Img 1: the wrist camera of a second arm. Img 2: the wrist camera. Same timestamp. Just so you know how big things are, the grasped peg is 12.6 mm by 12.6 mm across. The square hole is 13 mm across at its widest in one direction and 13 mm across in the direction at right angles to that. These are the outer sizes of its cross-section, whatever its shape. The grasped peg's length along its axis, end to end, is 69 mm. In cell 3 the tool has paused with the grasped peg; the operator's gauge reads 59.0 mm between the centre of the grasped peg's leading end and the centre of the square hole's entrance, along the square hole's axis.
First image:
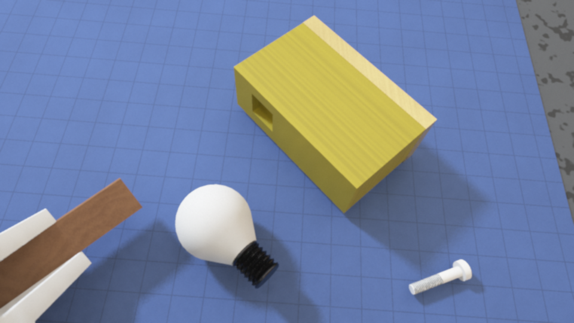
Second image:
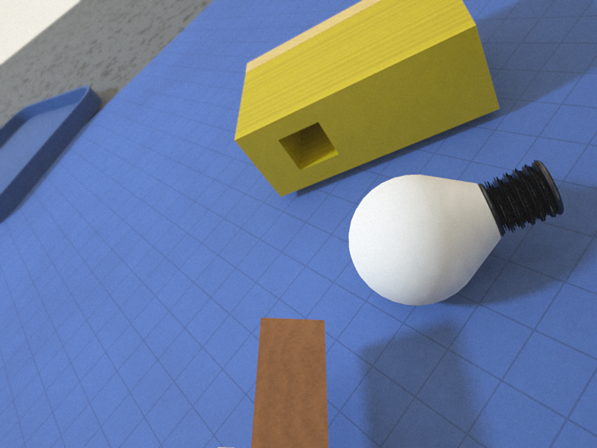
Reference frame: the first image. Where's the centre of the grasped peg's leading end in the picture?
x=130, y=192
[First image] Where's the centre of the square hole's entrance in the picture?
x=262, y=112
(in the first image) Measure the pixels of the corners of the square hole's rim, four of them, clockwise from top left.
x=251, y=93, x=272, y=114, x=272, y=131, x=252, y=111
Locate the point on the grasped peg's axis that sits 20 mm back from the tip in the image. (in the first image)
x=81, y=226
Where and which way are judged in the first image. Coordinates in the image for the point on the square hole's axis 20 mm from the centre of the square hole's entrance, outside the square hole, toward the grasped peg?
x=223, y=140
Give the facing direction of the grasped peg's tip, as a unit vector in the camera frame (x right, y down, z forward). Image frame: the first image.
[0.75, -0.58, 0.33]
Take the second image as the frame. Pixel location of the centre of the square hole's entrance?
x=308, y=147
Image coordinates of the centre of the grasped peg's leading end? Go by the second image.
x=291, y=334
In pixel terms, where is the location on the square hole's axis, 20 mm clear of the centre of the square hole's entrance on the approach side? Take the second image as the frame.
x=309, y=195
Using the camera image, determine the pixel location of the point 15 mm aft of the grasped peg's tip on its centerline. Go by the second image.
x=289, y=407
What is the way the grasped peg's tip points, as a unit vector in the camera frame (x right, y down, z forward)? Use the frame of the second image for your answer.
[0.01, -0.73, 0.68]
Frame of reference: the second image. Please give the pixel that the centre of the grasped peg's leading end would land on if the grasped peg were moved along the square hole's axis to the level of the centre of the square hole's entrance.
x=295, y=153
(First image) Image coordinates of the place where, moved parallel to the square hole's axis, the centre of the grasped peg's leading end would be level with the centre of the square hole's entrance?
x=255, y=106
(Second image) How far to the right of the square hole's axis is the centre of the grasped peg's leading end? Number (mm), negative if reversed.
-3.8
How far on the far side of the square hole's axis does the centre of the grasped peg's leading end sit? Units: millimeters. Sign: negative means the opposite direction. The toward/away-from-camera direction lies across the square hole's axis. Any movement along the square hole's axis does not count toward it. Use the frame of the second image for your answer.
2.5
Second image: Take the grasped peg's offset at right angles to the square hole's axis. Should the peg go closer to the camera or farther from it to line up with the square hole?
Closer
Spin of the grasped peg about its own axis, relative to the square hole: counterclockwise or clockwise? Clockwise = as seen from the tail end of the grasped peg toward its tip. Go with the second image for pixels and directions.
Clockwise
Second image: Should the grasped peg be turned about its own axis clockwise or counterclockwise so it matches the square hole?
Counterclockwise
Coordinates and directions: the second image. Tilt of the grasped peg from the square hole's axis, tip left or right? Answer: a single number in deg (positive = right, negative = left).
0
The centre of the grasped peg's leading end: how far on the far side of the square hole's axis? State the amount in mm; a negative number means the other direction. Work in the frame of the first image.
2.3
